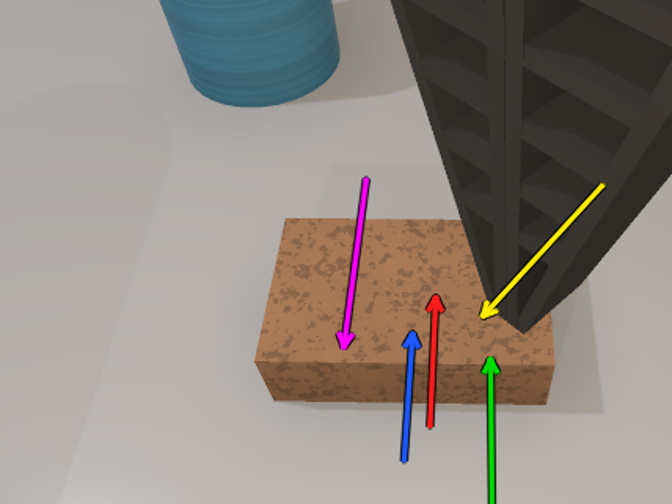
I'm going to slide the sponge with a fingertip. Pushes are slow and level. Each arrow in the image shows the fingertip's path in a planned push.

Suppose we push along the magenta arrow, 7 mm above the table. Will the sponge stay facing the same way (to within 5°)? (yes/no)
no
